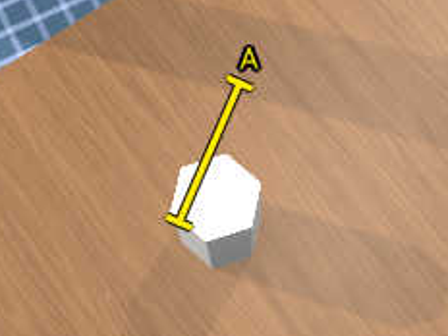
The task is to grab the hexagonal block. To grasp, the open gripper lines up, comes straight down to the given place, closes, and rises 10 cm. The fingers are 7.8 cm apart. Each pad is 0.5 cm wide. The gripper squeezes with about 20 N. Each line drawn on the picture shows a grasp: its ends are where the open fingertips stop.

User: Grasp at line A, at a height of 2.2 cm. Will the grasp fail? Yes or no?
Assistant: Yes
